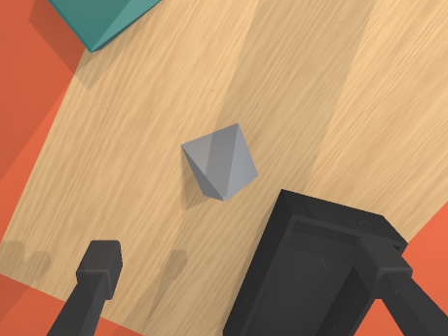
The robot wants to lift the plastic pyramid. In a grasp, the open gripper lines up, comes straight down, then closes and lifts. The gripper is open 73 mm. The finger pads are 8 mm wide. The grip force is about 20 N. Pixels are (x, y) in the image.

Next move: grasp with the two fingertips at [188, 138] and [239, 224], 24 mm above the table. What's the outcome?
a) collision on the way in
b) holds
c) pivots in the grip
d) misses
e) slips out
b
